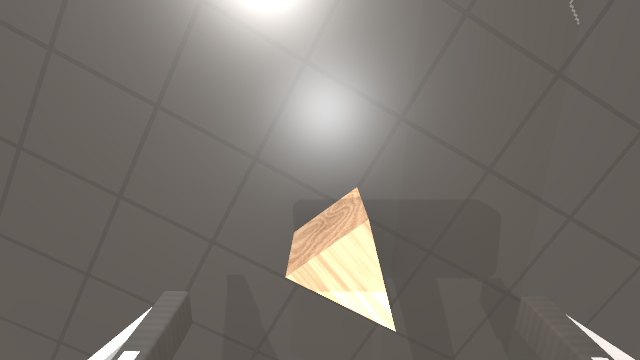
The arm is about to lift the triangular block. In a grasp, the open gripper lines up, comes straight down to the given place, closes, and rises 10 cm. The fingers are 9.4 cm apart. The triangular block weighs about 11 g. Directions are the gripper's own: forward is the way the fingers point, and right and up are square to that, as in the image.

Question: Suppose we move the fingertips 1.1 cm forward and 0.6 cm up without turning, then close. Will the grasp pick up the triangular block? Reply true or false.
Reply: true

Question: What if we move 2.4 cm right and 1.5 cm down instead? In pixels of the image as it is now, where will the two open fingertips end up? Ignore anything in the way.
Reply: (276, 351) and (589, 355)

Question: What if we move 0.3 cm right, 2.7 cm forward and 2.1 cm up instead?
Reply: (225, 207) and (492, 210)
